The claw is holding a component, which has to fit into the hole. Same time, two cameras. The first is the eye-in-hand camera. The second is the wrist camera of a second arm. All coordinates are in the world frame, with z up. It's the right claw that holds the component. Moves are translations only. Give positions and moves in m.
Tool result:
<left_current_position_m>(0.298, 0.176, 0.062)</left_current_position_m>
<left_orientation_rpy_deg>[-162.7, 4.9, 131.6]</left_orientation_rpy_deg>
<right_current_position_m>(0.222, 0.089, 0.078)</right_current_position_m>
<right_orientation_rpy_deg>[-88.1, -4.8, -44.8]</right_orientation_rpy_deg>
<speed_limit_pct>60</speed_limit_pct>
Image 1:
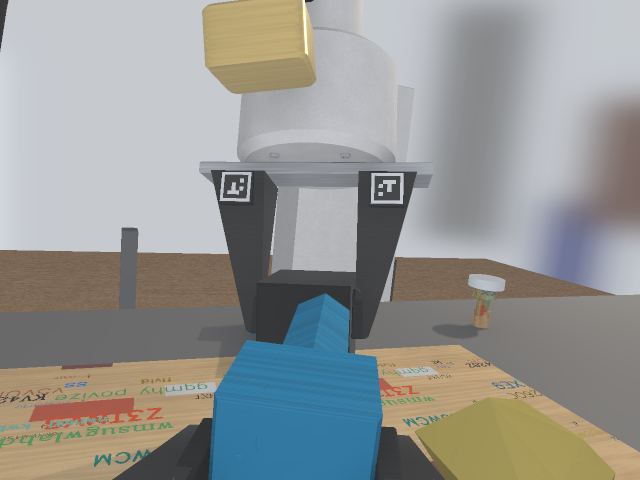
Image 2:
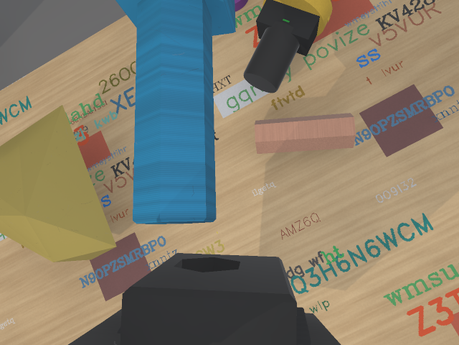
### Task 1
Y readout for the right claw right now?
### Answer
0.089

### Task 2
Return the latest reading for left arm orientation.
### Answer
[-162.7, 4.9, 131.6]

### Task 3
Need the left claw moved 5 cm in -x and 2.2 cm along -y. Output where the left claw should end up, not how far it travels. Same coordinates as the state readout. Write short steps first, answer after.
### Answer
Now at (0.298, 0.176, 0.062)
Move by (-0.050, -0.022, 0.000)
x: 0.298 - 0.050 = 0.248
y: 0.176 - 0.022 = 0.154
z: 0.062 + 0.000 = 0.062
Answer: (0.248, 0.154, 0.062)
